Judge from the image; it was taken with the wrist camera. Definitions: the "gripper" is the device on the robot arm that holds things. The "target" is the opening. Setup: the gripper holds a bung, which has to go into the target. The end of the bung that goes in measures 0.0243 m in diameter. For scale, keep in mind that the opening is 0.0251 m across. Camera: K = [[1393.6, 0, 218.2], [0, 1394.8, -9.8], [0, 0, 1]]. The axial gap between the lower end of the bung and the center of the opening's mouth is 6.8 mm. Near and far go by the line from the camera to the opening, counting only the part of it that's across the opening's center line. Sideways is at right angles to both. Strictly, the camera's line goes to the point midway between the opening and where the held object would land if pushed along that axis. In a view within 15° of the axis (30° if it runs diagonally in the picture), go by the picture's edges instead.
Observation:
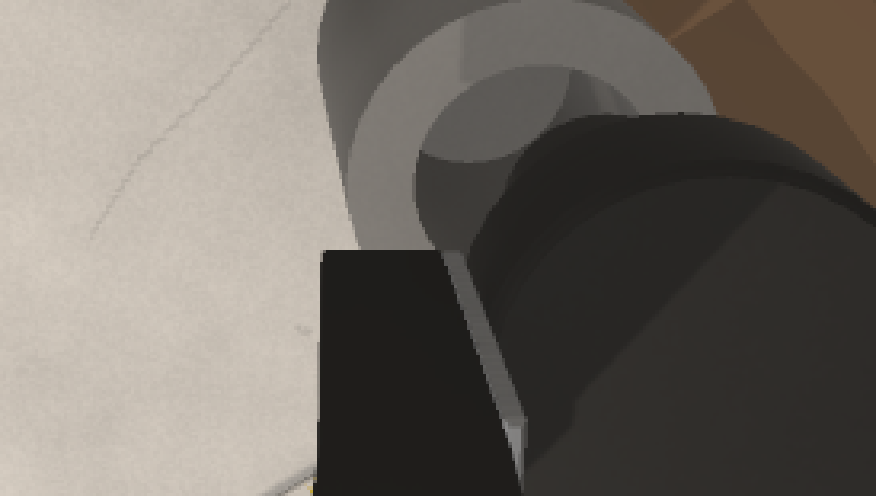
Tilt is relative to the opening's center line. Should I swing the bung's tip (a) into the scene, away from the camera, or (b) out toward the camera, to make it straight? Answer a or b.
b
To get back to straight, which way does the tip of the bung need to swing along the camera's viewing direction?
Toward the camera
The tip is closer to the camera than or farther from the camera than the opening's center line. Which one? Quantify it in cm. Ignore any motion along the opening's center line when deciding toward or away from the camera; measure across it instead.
0.31 cm farther
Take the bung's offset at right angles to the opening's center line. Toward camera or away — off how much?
3.1 mm away from the camera.
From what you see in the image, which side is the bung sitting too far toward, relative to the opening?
The right
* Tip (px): (603, 212)
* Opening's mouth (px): (535, 181)
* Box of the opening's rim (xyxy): [414, 66, 657, 292]
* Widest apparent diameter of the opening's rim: 246 px
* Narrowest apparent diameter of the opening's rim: 224 px
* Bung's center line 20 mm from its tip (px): (654, 292)
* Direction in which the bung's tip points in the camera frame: [0.06, -0.18, 0.98]
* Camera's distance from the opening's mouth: 14.8 cm
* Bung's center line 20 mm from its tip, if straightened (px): (666, 308)
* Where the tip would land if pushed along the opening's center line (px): (585, 185)
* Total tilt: 5 degrees
